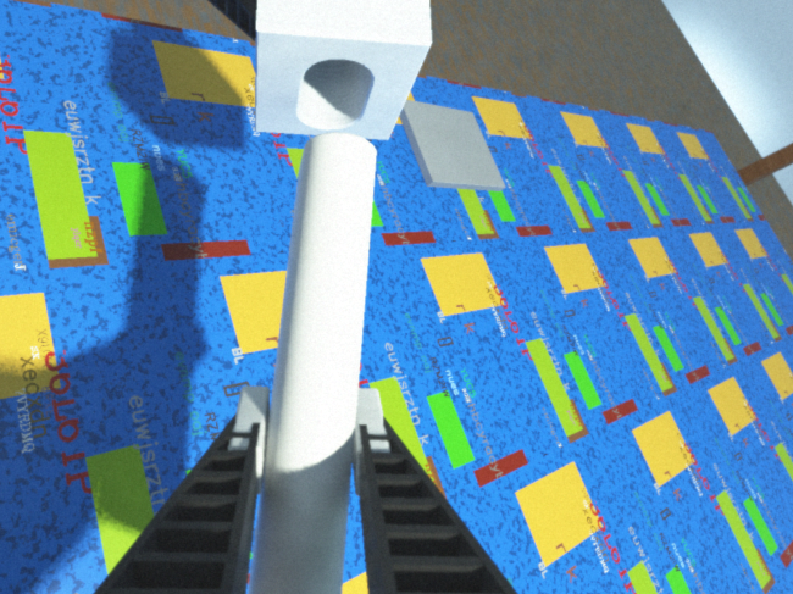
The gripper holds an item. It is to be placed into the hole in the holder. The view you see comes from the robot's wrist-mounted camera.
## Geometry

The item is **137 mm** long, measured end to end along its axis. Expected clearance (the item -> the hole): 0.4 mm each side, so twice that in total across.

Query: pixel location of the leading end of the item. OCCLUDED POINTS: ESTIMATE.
[335, 161]
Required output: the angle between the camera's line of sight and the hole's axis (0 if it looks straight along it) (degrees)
57
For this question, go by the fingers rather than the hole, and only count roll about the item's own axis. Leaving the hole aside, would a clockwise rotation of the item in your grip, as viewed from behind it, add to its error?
Yes
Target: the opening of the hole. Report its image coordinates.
[333, 97]
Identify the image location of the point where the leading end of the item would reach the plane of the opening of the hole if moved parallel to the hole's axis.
[336, 84]
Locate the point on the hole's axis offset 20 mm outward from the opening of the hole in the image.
[333, 151]
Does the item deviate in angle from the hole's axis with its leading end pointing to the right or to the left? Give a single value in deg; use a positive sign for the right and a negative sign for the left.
+5
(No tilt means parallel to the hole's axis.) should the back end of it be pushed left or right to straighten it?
right
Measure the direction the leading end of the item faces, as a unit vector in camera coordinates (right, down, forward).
[0.10, -0.95, 0.31]
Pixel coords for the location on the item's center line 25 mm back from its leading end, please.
[327, 238]
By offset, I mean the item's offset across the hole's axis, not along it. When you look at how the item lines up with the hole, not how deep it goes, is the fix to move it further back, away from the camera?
Yes
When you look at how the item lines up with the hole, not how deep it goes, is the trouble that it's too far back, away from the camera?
No
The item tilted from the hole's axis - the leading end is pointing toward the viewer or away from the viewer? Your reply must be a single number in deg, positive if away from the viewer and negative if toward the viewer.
-1
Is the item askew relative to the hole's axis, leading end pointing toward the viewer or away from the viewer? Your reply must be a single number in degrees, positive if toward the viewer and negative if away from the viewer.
+1
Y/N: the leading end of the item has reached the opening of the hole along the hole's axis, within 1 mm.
No
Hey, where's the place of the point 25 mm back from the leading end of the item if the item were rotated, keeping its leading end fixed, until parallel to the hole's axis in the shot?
[335, 238]
